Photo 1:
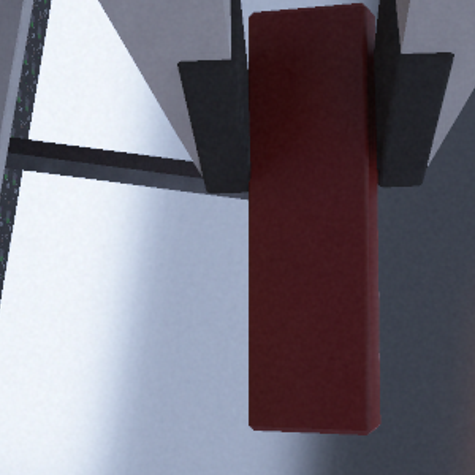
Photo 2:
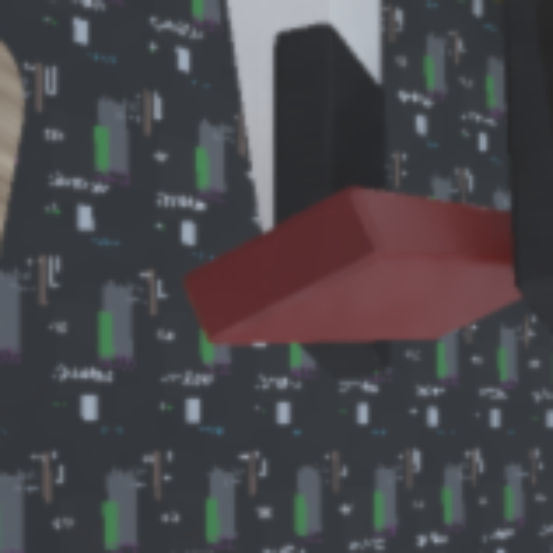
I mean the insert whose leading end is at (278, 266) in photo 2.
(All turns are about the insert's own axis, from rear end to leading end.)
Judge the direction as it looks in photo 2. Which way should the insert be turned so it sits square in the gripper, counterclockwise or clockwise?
Clockwise
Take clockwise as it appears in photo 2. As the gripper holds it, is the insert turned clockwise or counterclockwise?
Counterclockwise
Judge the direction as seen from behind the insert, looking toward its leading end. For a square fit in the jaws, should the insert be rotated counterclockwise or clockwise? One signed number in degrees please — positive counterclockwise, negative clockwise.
+18
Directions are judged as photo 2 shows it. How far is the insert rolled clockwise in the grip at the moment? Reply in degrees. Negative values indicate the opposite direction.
-18
